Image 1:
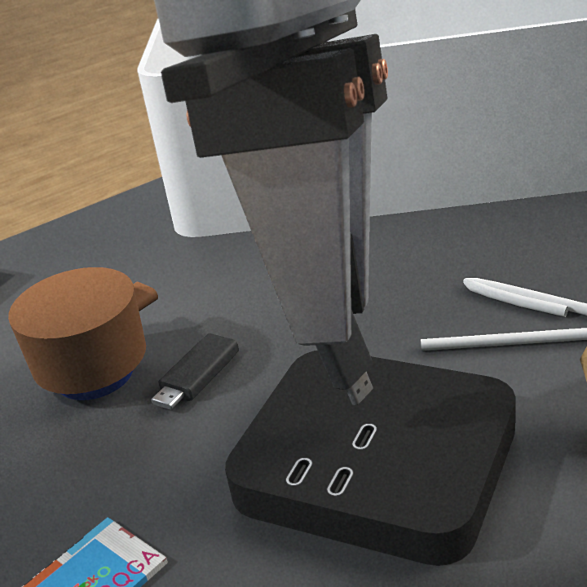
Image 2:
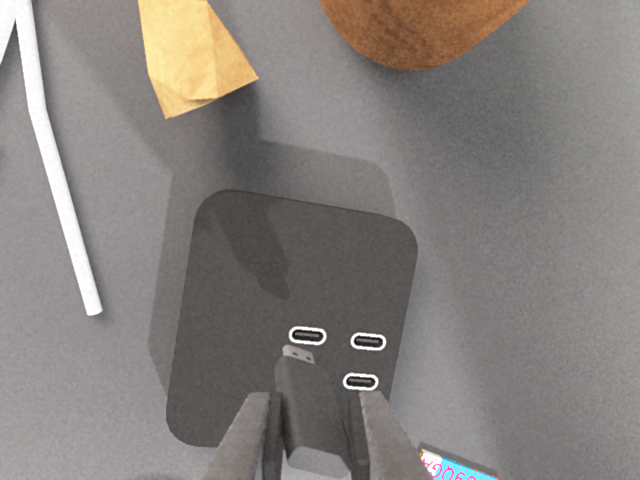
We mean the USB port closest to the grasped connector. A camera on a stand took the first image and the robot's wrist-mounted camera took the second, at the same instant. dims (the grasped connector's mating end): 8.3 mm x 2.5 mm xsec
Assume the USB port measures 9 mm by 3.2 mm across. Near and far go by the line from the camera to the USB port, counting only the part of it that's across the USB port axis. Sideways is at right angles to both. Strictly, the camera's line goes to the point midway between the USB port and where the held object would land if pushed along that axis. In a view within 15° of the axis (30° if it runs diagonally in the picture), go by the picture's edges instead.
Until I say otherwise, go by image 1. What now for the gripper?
Swing the grasped connector's back end 14.1° right and 7.7° closer to the camera, pivoting on its tip. Twist it 14.5° counterclockwise, as seen from its back end. Move the grasped connector 0.8 mm left and 4.6 mm closer to the camera. Then push it straight in.
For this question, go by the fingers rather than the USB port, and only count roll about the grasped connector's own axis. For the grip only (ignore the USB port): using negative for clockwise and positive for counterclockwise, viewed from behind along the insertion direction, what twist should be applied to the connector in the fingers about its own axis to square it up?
28.2°
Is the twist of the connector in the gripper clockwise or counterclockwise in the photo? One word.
clockwise
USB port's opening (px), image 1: (364, 436)
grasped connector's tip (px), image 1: (362, 396)
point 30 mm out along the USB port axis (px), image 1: (354, 348)
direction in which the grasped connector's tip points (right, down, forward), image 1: [0.37, 0.84, 0.40]
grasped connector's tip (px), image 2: (297, 352)
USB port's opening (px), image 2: (307, 335)
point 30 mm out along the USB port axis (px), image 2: (337, 381)
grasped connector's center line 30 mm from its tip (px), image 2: (317, 445)
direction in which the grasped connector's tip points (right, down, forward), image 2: [-0.17, -0.40, 0.90]
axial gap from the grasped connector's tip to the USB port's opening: 10.1 mm
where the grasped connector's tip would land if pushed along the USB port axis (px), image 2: (290, 338)
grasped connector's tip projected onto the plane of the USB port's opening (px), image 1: (366, 424)
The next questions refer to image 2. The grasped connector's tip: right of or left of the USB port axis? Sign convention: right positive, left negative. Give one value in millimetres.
-4.3
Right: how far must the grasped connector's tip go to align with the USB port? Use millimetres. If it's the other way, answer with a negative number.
+4.3
